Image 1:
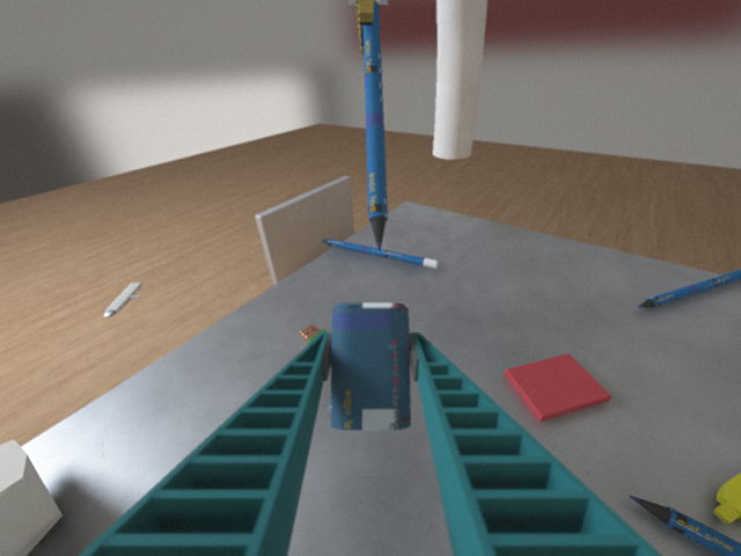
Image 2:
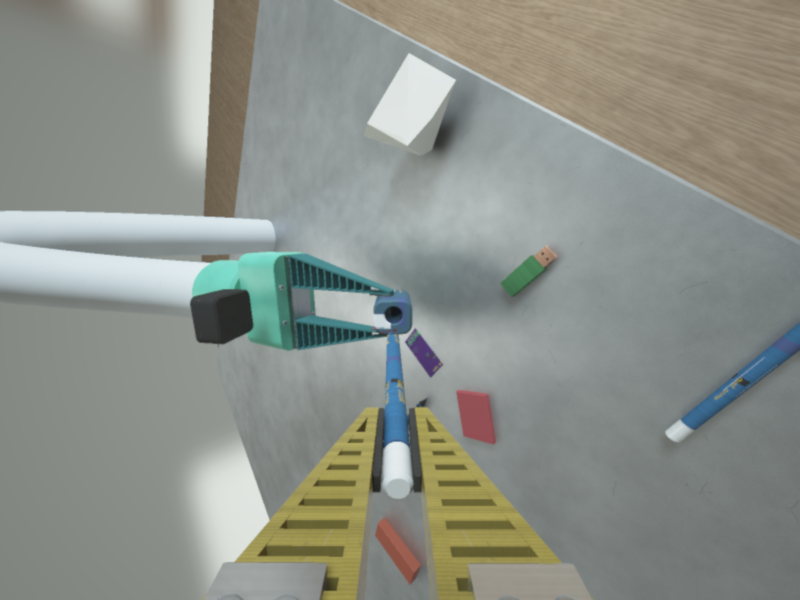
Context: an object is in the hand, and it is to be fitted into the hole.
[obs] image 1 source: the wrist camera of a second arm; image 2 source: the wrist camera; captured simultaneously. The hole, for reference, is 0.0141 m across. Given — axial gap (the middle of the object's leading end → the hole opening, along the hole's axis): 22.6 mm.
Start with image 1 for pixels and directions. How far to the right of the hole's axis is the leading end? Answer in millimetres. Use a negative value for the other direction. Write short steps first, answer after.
Leading end at (379, 251), hole at (366, 306)
Gap along the axis ≈ 22.6 mm
Pushed straight in, it lands at (379, 306)
Its miss has a component of 13.7 px to the right
Scale that way ≈ 2.52 px/mm
Offset = 13.7 / 2.52 = 5.4 mm
So: 5.4

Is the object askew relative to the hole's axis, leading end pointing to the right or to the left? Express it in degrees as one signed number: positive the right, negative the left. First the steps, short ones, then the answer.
Leading end at (379, 251)
50 mm back along its center line: (375, 141)
If it were straight, that would be at (378, 140)
The difference has a component of 3.2 px to the left
At about 2.28 px/mm, that's 3.2 / 2.28 = 1.4 mm
Its tail end leans asin(1.4 / 50) = 2° that way, so its leading end points to the right
So: 2
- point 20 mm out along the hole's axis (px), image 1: (366, 257)
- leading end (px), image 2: (392, 331)
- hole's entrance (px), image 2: (393, 315)
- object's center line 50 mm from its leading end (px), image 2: (393, 358)
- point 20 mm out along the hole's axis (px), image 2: (393, 323)
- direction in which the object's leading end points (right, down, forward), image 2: [-0.01, -0.20, 0.98]
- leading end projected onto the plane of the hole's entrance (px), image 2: (393, 322)
